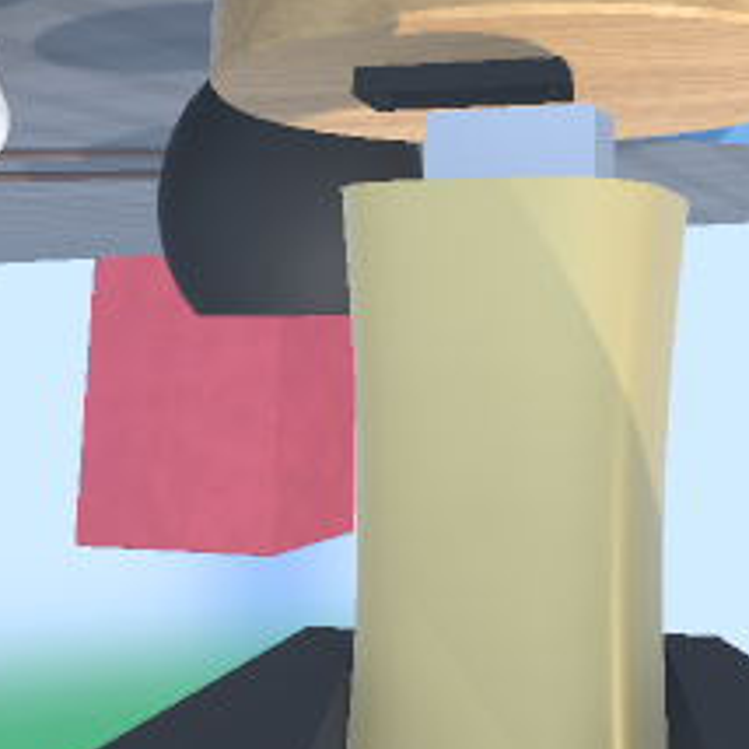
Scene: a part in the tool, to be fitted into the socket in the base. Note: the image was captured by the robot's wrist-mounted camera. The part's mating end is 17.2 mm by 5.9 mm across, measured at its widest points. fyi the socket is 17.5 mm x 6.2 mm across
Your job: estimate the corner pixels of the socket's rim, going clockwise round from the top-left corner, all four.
[375, 96], [545, 88], [552, 100], [390, 107]

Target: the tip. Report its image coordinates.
[519, 113]

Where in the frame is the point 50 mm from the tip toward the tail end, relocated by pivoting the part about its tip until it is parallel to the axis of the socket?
[532, 690]

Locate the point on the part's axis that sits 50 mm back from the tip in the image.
[510, 690]

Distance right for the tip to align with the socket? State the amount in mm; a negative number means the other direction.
-5.3

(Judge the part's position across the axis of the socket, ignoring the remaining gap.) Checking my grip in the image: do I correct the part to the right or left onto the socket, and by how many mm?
Left, 5.3 mm

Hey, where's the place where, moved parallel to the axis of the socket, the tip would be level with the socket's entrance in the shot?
[518, 80]

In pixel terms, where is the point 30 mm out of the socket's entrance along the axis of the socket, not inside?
[468, 402]

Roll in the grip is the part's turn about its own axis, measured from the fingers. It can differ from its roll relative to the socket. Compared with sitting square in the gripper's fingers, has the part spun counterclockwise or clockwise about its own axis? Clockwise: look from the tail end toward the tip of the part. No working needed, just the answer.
Counterclockwise

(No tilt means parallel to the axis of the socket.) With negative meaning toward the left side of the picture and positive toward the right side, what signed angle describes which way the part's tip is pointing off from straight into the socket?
+2°

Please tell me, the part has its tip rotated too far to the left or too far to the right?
Too far to the right.

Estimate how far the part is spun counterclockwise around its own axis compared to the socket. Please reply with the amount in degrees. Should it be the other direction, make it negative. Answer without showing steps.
13

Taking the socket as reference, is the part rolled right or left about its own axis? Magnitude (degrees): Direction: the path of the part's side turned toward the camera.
Left, 13°

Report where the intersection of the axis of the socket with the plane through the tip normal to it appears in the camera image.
[466, 129]

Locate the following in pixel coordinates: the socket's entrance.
[465, 98]

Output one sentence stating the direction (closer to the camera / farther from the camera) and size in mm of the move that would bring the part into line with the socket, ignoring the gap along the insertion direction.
Move it 8.6 mm farther from the camera.

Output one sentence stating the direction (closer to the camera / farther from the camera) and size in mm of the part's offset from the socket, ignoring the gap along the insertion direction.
The part is 8.6 mm closer to the camera.

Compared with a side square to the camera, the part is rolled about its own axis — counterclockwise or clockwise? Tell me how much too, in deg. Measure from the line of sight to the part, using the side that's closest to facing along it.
Counterclockwise, 21°
